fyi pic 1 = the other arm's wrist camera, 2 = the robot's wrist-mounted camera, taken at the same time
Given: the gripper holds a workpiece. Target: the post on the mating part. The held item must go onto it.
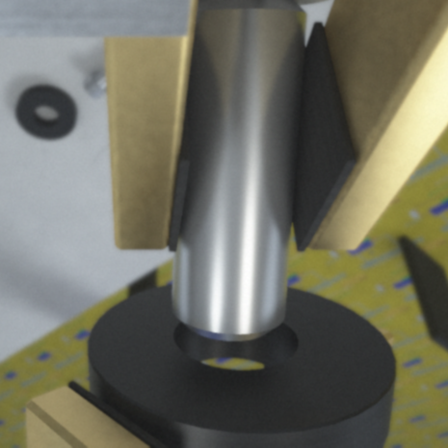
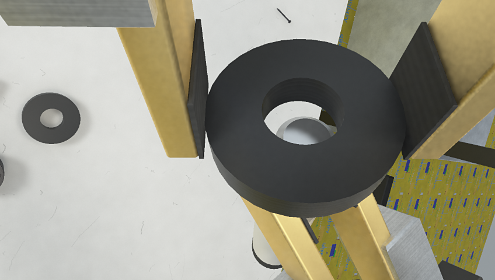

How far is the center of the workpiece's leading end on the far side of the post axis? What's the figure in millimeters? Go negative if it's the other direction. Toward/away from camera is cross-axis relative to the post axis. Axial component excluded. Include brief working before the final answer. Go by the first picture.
The first picture: leading end at (234,336), post at (226,322)
The second picture: leading end at (299,130), post at (307,138)
Let g be the gap along the axis, d the offset away from the first picture's camera, and s the offset to the right in the first picture
s ≈ 1.3 mm
In the first picture it looks 2.0 mm out along the axis: 0.91 g - 0.41 d = 2.0
In the second picture it looks -2.4 mm across the axis (right is positive): -0.94 d - 0.34 s = -2.4
Solving: g = 3.1 mm, d = 2.1 mm
So: 2.1

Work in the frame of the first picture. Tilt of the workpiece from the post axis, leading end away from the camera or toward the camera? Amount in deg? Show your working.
Leading end at (234,336)
10 mm back along its center line: (233,393)
If it were straight, that would be at (231,394)
The difference has a component of 1.8 px away from the camera
At about 3.37 px/mm, that's 1.8 / 3.37 = 0.5 mm
Its tail end leans asin(0.5 / 10) = 3° that way, so its leading end points toward the camera
So: Toward, 3 deg

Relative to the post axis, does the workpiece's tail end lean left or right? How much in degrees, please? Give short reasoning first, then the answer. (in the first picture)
Leading end at (234,336)
10 mm back along its center line: (233,393)
If it were straight, that would be at (231,394)
The difference has a component of 1.4 px right
At about 6.48 px/mm, that's 1.4 / 6.48 = 0.2 mm
Its tail end leans asin(0.2 / 10) = 1° that way, so its leading end points left
So: Right, 1 deg

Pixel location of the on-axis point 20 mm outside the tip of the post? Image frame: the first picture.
(221,440)

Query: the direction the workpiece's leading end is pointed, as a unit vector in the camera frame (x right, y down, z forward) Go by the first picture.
[-0.03, -0.96, -0.29]

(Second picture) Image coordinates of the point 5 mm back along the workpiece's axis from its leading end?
(301,119)

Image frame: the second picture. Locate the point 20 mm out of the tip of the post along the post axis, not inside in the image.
(322,90)

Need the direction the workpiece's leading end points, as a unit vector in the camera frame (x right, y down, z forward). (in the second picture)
[0.05, 0.51, 0.86]

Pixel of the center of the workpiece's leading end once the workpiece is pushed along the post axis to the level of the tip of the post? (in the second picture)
(297,137)

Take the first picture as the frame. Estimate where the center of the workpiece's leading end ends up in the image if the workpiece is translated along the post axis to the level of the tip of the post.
(235,317)
